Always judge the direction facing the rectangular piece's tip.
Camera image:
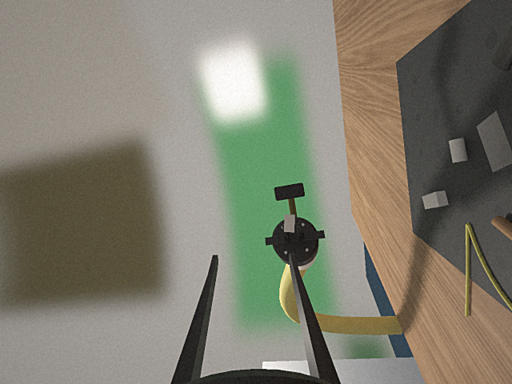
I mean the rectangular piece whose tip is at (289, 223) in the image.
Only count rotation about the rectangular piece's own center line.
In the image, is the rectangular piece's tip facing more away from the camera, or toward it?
toward
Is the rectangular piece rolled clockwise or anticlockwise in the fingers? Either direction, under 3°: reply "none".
clockwise
